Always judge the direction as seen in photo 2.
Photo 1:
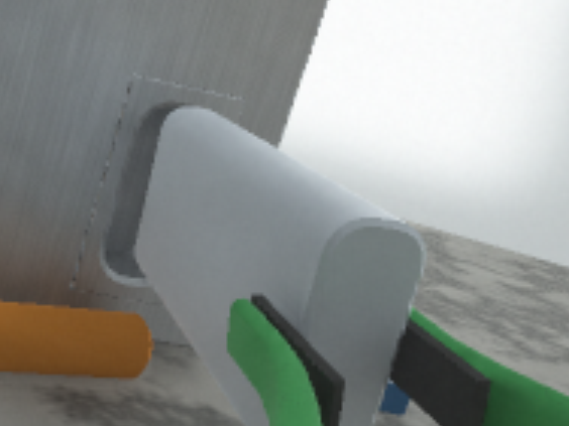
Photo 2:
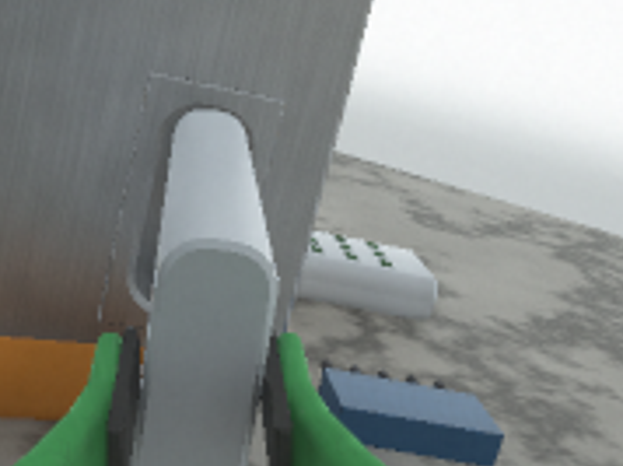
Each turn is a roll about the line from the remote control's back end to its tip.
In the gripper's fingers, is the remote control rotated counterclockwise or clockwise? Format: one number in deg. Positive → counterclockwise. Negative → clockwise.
-8

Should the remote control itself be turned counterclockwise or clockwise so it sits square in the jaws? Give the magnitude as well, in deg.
counterclockwise, 8 deg
